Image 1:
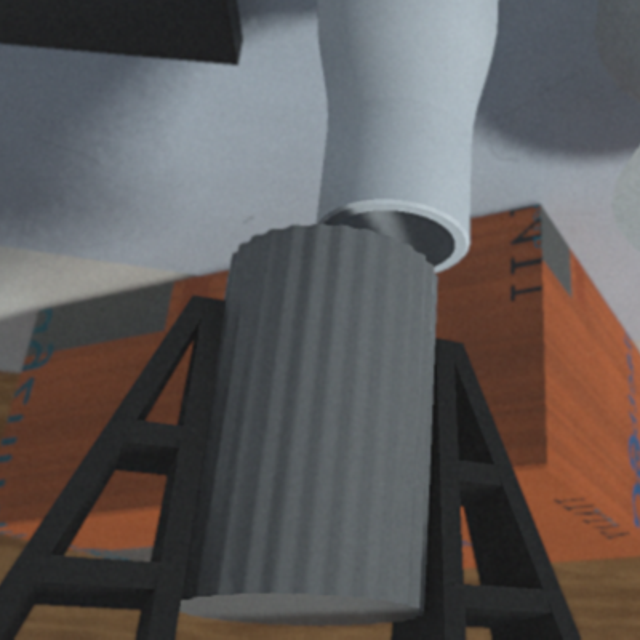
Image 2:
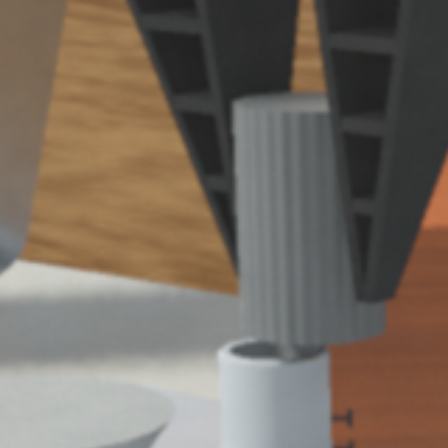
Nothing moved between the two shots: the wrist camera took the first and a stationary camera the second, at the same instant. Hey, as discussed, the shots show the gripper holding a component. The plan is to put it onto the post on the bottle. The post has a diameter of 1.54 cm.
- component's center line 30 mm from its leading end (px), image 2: (309, 110)
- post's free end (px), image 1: (392, 243)
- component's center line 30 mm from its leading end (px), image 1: (302, 596)
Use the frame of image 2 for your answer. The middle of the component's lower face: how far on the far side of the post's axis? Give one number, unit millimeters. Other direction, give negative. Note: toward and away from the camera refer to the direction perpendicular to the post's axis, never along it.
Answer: -0.9
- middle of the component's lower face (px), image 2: (314, 328)
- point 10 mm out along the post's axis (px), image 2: (271, 278)
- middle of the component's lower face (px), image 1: (335, 276)
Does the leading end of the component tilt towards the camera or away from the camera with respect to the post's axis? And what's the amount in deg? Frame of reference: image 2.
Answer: 0°
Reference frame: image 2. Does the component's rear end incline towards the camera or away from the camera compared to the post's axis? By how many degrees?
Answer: 0°
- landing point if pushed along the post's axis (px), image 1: (338, 249)
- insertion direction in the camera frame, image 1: [0.00, -0.87, 0.49]
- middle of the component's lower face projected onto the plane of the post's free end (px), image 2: (314, 350)
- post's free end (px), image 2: (273, 349)
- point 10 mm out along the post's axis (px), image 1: (386, 335)
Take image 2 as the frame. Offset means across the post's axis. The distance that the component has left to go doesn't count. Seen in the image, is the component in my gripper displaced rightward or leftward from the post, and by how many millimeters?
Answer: Rightward, 5.7 mm
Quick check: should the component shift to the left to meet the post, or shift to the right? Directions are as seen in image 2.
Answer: It should shift to the left.
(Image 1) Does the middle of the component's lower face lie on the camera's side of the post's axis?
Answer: no
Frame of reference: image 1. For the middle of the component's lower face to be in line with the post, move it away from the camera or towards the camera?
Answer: towards
